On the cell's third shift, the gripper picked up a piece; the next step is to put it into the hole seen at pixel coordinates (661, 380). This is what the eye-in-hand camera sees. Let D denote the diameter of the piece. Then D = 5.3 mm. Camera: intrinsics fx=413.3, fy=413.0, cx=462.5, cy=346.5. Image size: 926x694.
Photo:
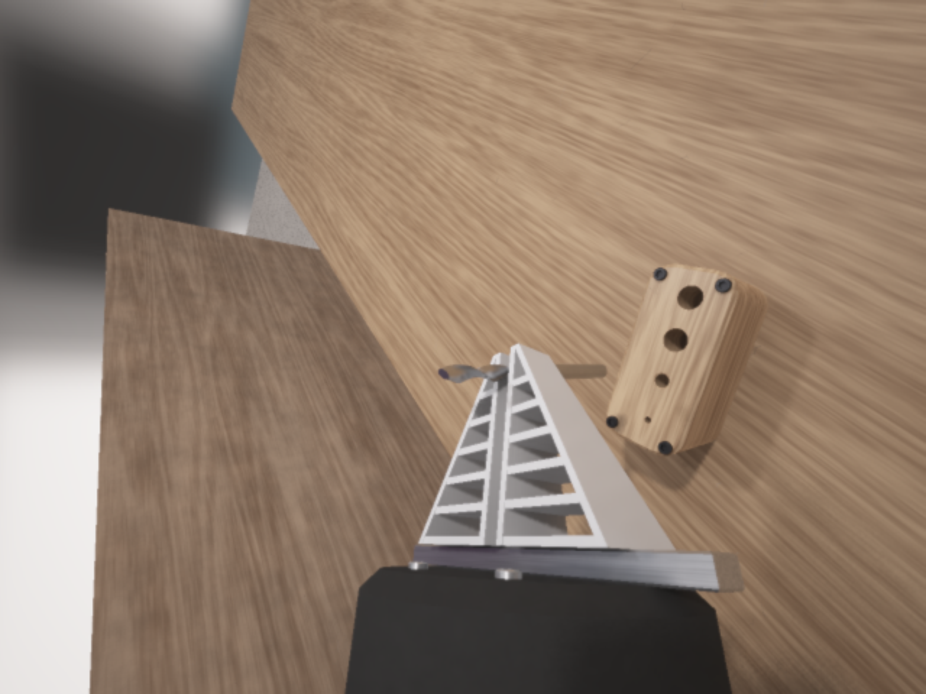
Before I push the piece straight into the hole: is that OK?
Not yet. Swing the piece's back end 3 degrees to the near side, pivoting on its leading end. Shift the piece 4 mm toward the bottom of the picture and 5 mm to the near side. Then push it straight in.
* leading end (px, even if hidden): [601, 371]
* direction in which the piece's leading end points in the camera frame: [0.78, 0.03, 0.62]
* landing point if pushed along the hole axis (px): [649, 370]
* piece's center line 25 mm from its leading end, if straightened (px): [562, 371]
